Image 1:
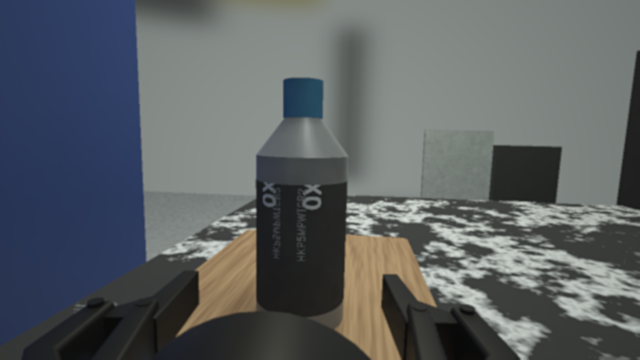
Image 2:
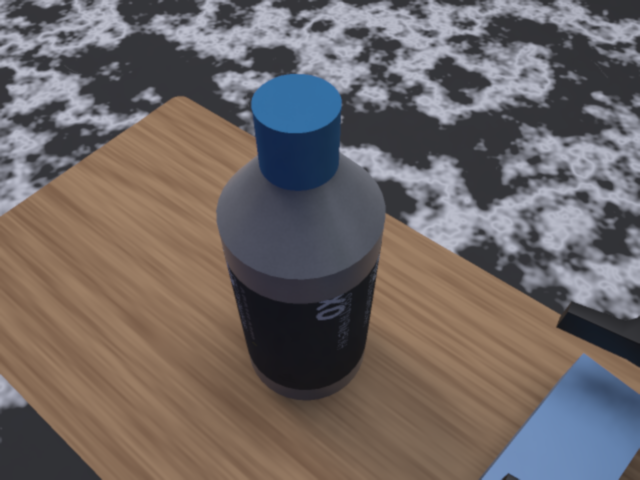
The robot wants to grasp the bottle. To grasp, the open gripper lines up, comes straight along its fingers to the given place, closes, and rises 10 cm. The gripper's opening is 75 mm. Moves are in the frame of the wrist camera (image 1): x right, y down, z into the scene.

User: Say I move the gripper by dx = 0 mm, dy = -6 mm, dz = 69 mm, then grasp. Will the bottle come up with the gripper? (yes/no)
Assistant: no
